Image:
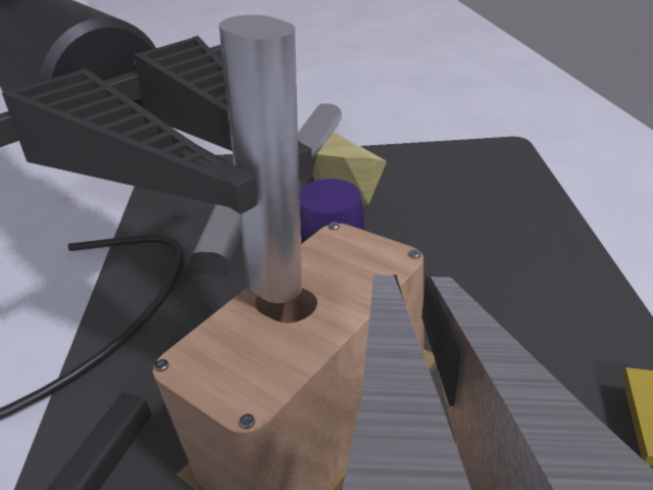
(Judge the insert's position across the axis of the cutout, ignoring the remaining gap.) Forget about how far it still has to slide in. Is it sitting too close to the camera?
No

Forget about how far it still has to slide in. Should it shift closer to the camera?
Yes

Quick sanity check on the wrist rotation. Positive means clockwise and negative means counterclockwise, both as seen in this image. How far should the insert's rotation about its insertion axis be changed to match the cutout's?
-5°

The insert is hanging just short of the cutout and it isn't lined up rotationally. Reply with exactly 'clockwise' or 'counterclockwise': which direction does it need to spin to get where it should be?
counterclockwise

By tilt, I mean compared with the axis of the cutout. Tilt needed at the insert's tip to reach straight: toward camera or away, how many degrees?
Toward, 4°

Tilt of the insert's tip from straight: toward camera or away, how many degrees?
Away, 4°

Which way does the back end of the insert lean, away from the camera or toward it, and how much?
Toward the camera, 4 degrees.

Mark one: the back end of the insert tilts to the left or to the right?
right

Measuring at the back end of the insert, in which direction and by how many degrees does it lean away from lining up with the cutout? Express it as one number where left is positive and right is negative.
-6°

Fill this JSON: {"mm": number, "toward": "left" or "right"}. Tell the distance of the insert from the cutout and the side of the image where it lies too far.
{"mm": 3.3, "toward": "left"}
